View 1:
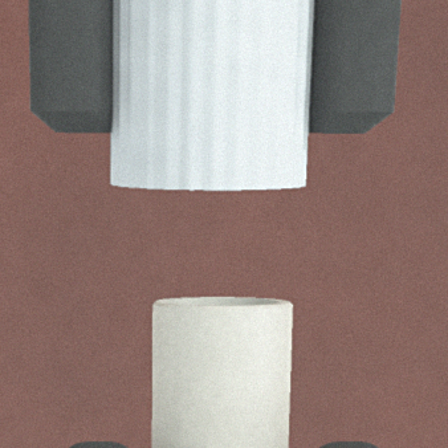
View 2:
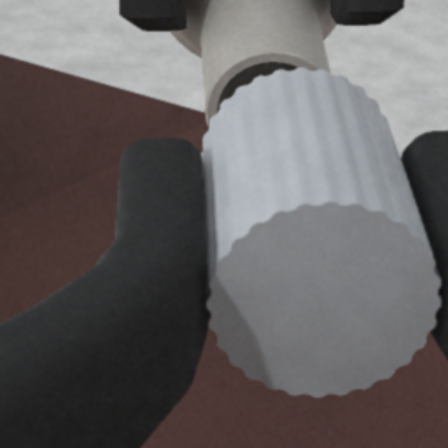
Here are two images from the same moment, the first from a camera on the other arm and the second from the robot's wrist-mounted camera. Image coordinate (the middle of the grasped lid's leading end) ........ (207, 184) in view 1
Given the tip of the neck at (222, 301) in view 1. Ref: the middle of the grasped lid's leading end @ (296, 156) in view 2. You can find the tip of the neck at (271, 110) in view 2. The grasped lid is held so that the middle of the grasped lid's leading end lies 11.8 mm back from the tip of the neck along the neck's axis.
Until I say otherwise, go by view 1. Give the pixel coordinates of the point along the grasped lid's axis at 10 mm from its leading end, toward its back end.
(210, 79)
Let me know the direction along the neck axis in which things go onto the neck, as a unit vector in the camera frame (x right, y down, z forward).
[0.00, 0.98, 0.21]
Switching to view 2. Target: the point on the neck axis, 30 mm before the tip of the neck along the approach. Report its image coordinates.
(293, 274)
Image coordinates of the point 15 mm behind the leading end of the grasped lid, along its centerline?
(310, 231)
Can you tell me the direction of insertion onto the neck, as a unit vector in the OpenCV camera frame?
[-0.02, -0.57, 0.82]
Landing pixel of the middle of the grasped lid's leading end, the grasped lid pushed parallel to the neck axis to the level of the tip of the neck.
(287, 100)
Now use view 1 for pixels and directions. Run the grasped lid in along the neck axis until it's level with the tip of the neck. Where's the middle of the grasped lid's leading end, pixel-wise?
(205, 302)
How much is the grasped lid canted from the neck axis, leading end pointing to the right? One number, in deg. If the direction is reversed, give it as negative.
0
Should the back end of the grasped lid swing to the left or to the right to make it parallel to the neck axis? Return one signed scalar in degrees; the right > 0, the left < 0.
0
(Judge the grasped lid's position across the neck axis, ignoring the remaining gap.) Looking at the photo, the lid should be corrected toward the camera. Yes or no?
No
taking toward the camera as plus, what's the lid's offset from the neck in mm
+1.4 mm
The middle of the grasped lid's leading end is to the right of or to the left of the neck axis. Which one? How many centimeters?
0.17 cm left
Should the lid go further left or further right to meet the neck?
right
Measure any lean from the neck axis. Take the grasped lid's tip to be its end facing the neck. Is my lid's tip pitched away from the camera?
Yes.
